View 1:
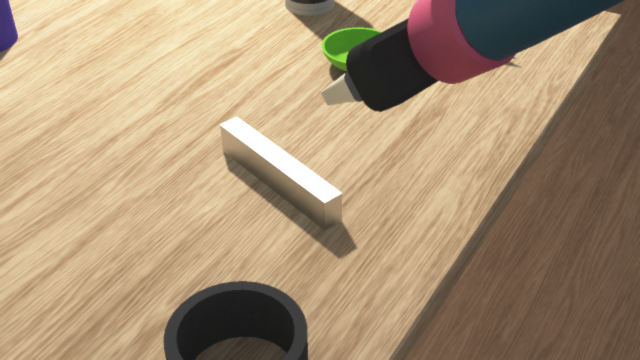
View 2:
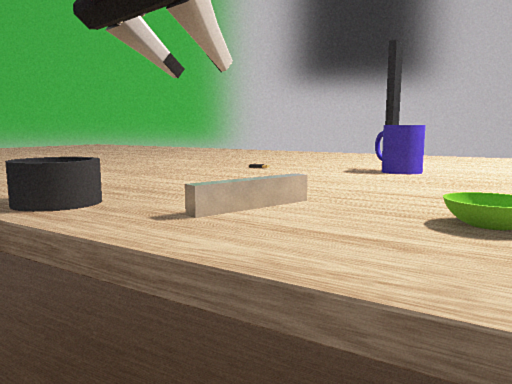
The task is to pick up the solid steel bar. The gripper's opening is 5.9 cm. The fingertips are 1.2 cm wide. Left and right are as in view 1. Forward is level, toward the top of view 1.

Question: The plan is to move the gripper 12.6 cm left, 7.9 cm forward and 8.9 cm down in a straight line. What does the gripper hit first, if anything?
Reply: Nothing
